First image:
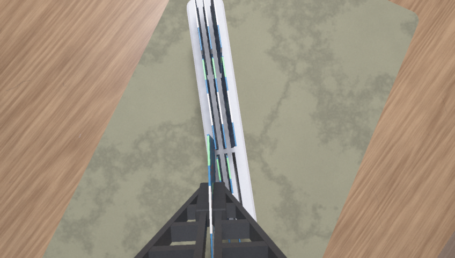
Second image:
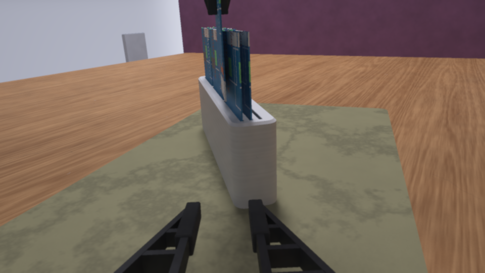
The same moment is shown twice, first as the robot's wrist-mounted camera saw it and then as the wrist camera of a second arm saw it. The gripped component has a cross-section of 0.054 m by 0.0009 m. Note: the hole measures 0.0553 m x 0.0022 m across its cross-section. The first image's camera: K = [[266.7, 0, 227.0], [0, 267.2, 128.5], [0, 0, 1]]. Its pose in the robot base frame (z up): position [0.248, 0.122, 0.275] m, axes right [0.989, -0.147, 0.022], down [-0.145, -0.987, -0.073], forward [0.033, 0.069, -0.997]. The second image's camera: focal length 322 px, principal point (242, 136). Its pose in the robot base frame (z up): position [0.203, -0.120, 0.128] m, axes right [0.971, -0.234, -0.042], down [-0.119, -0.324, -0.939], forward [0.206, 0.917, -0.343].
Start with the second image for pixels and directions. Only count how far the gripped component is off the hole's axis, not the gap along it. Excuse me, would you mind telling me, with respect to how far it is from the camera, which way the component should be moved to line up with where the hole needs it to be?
Nearer the camera
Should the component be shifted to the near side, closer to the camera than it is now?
Yes
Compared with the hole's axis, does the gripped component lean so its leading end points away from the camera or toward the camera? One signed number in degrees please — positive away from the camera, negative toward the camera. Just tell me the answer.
0
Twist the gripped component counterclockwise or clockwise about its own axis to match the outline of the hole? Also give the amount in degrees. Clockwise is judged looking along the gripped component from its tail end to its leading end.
counterclockwise, 6 deg
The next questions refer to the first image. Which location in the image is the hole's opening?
(238, 188)
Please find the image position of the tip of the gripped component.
(215, 177)
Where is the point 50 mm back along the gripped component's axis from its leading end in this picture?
(212, 187)
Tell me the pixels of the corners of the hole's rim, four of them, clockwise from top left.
(231, 152), (234, 152), (245, 224), (242, 225)
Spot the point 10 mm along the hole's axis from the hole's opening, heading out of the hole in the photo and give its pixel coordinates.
(239, 190)
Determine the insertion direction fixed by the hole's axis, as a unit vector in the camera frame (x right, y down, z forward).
[-0.02, 0.07, 1.00]
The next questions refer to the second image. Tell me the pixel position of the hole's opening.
(249, 108)
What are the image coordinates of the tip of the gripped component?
(222, 92)
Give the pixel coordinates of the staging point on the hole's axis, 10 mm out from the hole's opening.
(249, 94)
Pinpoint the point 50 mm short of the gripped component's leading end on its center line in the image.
(218, 17)
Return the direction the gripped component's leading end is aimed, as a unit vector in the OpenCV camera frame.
[0.04, 0.94, 0.34]
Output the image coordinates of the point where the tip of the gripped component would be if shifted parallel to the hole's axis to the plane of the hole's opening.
(223, 106)
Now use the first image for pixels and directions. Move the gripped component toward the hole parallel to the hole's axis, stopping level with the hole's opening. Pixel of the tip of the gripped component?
(215, 176)
